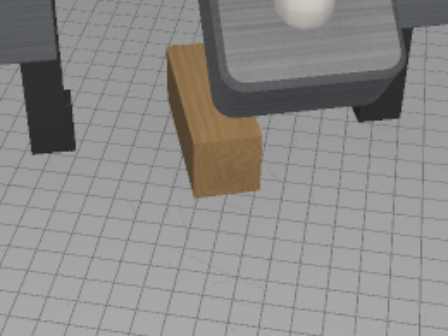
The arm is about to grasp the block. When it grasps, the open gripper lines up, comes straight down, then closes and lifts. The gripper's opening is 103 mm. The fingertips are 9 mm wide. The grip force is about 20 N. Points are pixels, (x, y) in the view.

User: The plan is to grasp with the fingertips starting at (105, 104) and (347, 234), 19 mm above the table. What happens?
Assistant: It slips out as the fingers close.
